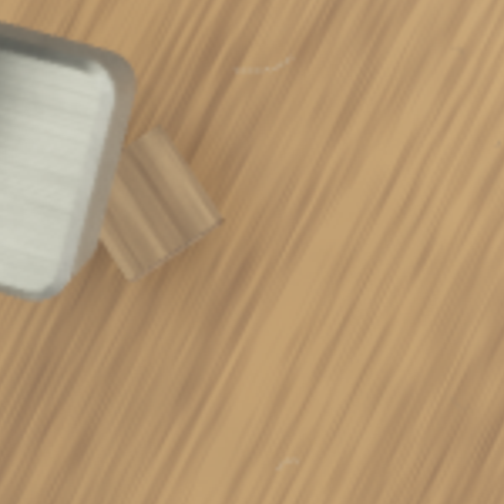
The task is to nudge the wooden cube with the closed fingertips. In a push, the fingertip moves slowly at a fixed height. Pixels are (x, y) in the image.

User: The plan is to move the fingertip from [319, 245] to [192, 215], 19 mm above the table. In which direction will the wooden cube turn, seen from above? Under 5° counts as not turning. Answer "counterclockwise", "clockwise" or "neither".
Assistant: neither
